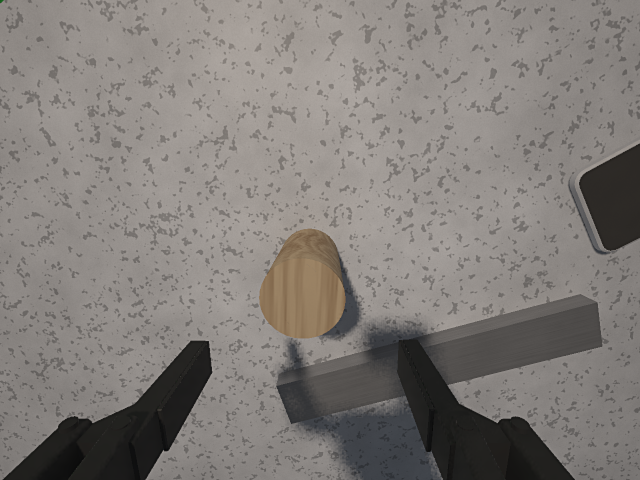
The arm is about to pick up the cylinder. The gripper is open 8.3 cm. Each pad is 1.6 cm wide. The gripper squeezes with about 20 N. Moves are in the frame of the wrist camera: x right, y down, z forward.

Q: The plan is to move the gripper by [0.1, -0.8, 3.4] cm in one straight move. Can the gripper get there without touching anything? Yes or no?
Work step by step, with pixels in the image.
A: Path of the gripper's tip: [303, 356] to [308, 318]
Height above the table: 12.3 cm to 8.8 cm
Nothing is in the way.
Answer: Yes

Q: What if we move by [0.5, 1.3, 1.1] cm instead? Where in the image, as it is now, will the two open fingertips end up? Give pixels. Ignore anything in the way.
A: [229, 374] and [402, 373]

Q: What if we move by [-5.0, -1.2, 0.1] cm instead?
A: [100, 329] and [284, 328]

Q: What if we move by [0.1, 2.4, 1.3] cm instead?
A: [223, 395] and [392, 395]

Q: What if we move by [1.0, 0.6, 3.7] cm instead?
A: [252, 340] and [398, 340]

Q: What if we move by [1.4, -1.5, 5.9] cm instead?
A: [266, 297] and [395, 296]

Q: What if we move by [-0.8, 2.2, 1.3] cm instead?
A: [203, 390] and [374, 390]

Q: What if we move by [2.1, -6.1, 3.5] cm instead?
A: [271, 224] and [419, 222]

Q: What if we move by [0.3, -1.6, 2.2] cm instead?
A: [232, 309] and [392, 308]
